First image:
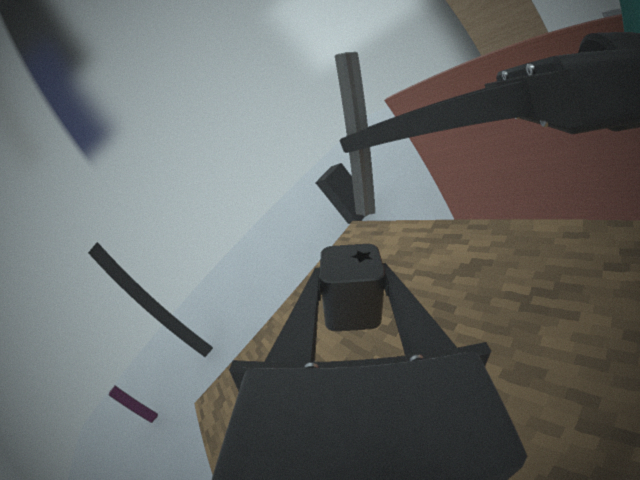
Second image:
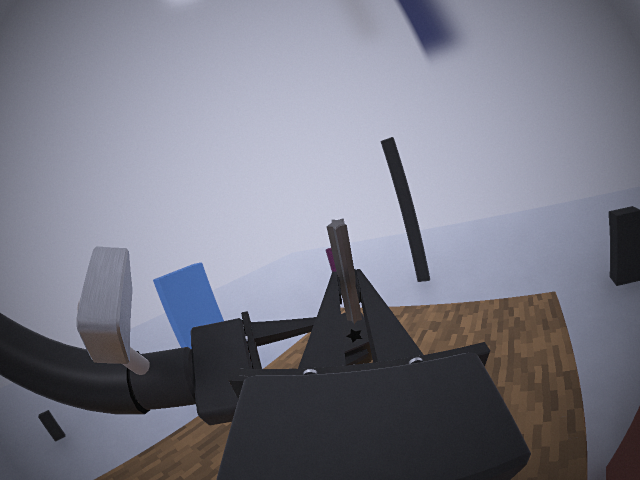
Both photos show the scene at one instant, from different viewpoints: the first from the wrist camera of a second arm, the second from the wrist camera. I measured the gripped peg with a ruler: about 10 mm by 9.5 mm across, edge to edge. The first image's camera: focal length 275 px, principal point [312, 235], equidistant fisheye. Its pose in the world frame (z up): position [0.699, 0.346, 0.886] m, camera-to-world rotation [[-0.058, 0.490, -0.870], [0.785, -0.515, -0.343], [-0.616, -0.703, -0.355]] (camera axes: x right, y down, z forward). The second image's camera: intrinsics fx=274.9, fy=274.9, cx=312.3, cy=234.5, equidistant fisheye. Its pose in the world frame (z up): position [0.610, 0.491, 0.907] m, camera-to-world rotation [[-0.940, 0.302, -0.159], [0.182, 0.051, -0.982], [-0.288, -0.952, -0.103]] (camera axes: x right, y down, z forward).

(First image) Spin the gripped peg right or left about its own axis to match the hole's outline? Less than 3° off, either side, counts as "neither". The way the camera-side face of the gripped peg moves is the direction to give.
left

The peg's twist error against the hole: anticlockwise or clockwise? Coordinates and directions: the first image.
The twist error is anticlockwise.

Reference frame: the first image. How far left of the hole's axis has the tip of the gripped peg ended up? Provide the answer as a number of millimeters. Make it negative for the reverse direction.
-2.3

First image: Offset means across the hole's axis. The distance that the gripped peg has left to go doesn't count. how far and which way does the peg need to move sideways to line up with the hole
2.3 mm left

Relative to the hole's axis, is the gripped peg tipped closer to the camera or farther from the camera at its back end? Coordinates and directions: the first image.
closer
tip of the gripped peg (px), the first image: [366, 213]
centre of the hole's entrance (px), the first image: [362, 256]
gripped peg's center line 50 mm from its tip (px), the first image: [355, 113]
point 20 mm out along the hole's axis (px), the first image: [361, 223]
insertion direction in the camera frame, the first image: [0.10, 0.87, 0.48]
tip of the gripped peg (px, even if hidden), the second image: [354, 318]
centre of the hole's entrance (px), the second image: [354, 335]
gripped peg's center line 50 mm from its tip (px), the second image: [344, 264]
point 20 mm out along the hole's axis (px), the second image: [353, 320]
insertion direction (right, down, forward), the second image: [0.15, 0.78, 0.61]
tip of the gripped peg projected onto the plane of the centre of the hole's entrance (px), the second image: [355, 337]
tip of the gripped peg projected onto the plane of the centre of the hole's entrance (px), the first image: [366, 255]
